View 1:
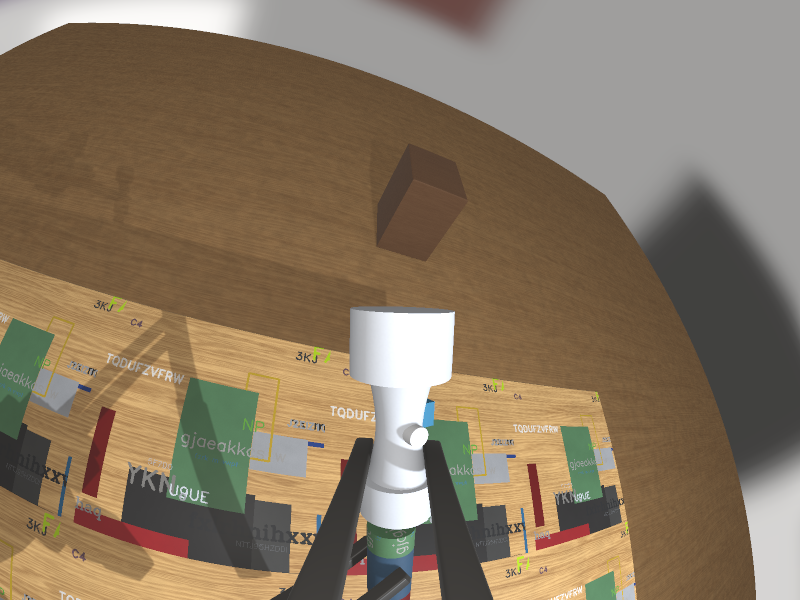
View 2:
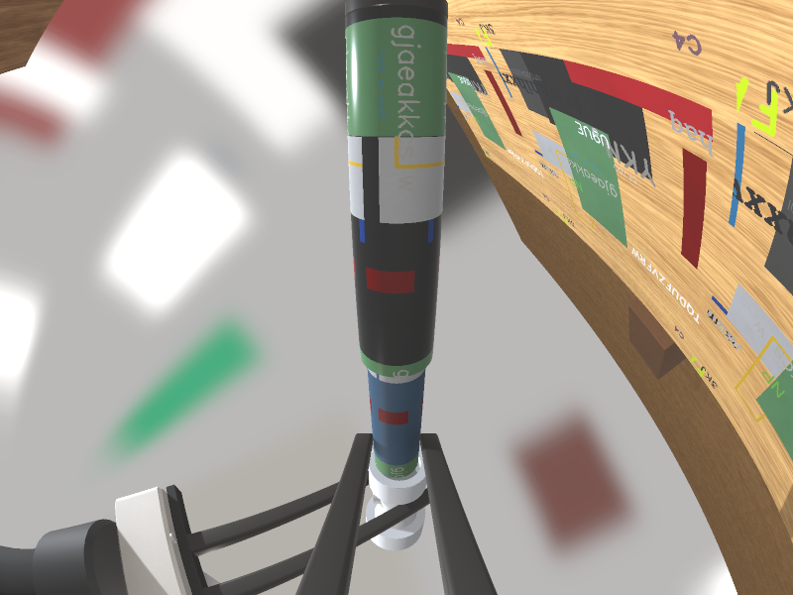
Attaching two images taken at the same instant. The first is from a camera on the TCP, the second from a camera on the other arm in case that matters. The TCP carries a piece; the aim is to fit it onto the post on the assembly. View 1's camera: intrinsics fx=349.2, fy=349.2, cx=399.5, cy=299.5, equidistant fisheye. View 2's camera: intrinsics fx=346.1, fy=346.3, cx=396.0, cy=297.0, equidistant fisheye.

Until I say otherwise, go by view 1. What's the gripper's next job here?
Swing the piece's back end 2 degrees further from the camera, pivoting on its leading end. Move the piece 1.5 mm to the left and 2.4 mm nearer to the camera. Then push it straight on.
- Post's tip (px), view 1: (391, 524)
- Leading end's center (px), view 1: (395, 508)
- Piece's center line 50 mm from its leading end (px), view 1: (399, 387)
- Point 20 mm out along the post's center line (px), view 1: (392, 482)
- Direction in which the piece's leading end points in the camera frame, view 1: [-0.03, 1.00, 0.03]
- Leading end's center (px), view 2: (399, 462)
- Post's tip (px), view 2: (396, 459)
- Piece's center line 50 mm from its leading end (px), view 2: (395, 509)
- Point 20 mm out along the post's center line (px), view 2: (396, 481)
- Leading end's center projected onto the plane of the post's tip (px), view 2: (399, 454)
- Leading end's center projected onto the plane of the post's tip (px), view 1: (395, 521)

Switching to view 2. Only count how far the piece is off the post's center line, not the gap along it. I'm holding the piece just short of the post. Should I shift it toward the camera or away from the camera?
I should shift it toward the camera.

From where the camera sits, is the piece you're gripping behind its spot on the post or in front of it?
Behind
